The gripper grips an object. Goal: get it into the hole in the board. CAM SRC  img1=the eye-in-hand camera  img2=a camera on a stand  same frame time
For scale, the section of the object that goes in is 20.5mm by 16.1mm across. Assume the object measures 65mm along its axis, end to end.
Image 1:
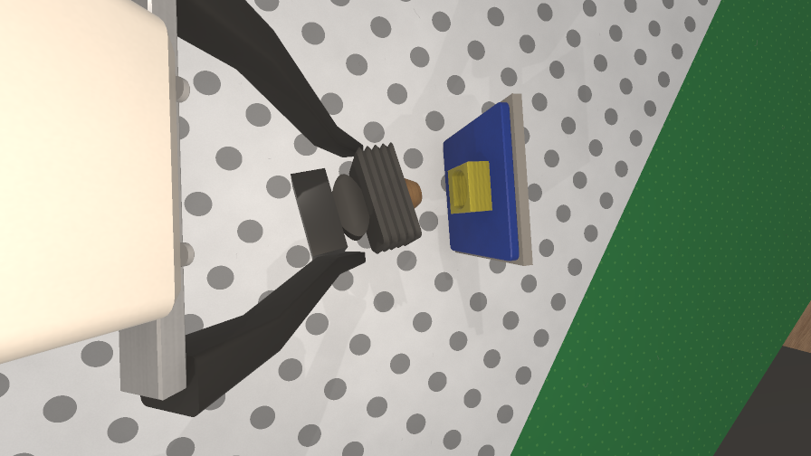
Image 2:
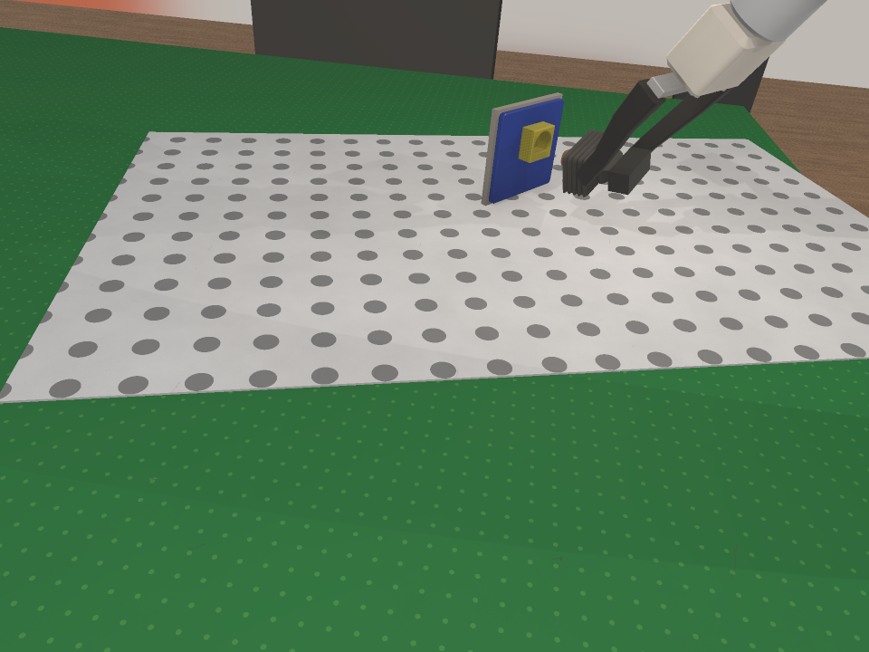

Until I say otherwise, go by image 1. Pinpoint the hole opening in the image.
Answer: x=458, y=189
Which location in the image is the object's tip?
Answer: x=416, y=192
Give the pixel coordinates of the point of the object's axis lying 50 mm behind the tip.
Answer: x=331, y=212
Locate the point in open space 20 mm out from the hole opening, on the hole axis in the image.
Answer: x=426, y=191
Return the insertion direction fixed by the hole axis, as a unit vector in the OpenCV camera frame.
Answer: [0.96, -0.08, 0.26]
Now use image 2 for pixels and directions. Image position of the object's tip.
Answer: x=564, y=158
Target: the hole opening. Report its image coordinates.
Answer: x=542, y=144
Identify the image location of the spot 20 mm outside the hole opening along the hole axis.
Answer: x=561, y=151
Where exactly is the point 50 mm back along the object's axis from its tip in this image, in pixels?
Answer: x=621, y=168
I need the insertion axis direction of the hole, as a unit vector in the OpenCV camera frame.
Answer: [-0.69, -0.46, 0.56]
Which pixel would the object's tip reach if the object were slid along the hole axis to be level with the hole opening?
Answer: x=541, y=149
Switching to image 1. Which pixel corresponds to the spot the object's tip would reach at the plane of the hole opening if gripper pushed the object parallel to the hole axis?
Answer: x=455, y=190
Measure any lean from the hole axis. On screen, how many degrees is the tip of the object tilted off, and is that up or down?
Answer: 9°, up
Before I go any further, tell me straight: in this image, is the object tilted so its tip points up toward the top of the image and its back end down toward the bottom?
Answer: Yes
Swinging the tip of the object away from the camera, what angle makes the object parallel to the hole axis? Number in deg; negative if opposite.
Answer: -7
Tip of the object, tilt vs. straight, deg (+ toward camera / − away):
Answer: -7°
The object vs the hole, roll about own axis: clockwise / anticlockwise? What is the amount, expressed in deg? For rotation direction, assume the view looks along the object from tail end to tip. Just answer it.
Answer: anticlockwise, 13°
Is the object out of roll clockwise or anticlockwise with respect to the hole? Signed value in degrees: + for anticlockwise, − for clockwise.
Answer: +13
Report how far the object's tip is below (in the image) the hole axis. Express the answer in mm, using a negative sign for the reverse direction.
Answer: +0.6
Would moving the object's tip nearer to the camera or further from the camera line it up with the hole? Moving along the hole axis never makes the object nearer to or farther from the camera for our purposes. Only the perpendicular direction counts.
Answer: nearer
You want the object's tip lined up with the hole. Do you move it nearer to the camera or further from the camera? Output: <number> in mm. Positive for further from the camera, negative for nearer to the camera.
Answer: -4.5
